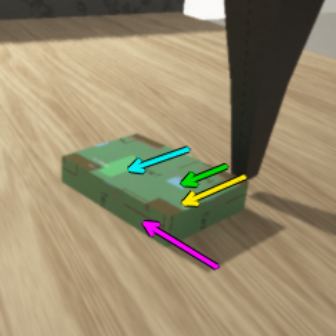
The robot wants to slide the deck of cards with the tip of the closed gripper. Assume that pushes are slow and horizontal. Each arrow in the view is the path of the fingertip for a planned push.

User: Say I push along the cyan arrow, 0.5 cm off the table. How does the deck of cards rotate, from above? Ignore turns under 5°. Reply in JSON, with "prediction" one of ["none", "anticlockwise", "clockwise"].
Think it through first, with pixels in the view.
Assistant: The push goes from [187, 149] to [130, 169].
In the view, it goes mostly left.
The center of mass is at [149, 181]. Projected to the push's height, it's at [148, 186].
The push's line passes above the center of mass.
Pushing left, above the center of mass, turns it counterclockwise.
Answer: {"prediction": "anticlockwise"}
